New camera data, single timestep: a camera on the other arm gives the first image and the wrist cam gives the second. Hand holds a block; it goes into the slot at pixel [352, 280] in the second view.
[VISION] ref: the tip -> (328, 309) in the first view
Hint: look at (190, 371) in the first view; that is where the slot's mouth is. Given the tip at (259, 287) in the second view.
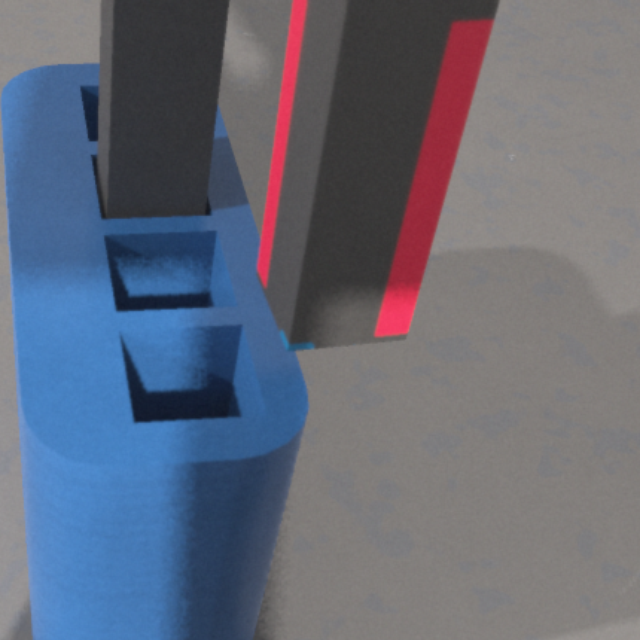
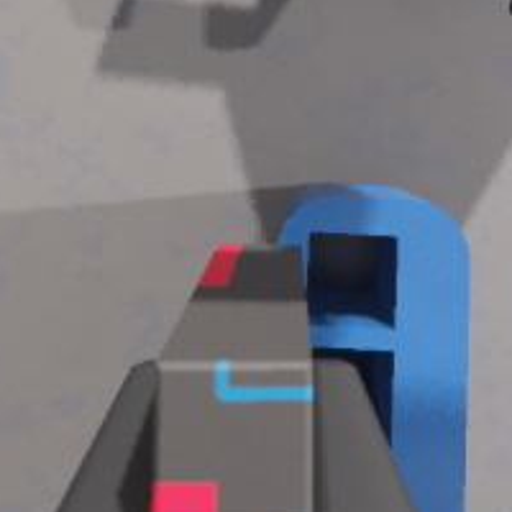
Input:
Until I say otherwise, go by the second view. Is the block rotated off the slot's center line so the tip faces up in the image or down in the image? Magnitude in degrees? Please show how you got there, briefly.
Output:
Tip at (259, 287)
50 mm back along its center line: (246, 365)
If it were straight, that would be at (240, 349)
The difference has a component of 16.0 px down in the image
At about 9.0 px/mm, that's 16.0 / 9.0 = 1.8 mm
Its back end leans asin(1.8 / 50) = 2° that way, so its tip points up in the image
=> Up, 2 degrees
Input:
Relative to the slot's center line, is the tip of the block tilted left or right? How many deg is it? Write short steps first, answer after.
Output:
Tip at (259, 287)
50 mm back along its center line: (246, 365)
If it were straight, that would be at (240, 349)
The difference has a component of 6.2 px right
At about 8.54 px/mm, that's 6.2 / 8.54 = 0.7 mm
Its back end leans asin(0.7 / 50) = 1° that way, so its tip points left
=> Left, 1 degree
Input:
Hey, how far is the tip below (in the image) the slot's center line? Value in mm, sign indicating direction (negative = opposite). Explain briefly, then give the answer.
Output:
Tip at (259, 287), slot at (352, 280)
Gap along the axis ≈ 8.3 mm
Pushed straight in, it lands at (261, 280)
Its miss has a component of 0.2 px down in the image
Scale that way ≈ 5.88 px/mm
Offset = 0.2 / 5.88 = 0.0 mm
=> 0.0
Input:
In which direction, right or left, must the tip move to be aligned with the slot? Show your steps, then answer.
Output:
Tip at (259, 287), slot at (352, 280)
Gap along the axis ≈ 8.3 mm
Pushed straight in, it lands at (261, 280)
Its miss has a component of 90.5 px left
Scale that way ≈ 5.65 px/mm
Offset = 90.5 / 5.65 = 16.0 mm
=> Right
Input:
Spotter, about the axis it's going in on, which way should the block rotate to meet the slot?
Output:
Clockwise
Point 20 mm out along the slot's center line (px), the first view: (206, 240)
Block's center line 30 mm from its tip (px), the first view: (376, 72)
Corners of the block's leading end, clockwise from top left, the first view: (260, 280), (363, 271), (399, 340), (289, 351)
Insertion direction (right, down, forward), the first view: [-0.04, 0.66, 0.75]
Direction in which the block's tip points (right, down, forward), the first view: [-0.02, 0.68, 0.73]
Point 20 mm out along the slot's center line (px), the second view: (358, 298)
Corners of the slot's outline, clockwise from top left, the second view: (309, 231), (398, 236), (395, 330), (304, 325)
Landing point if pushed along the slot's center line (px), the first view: (316, 359)
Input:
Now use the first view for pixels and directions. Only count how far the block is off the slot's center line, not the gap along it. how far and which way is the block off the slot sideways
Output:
14.9 mm right
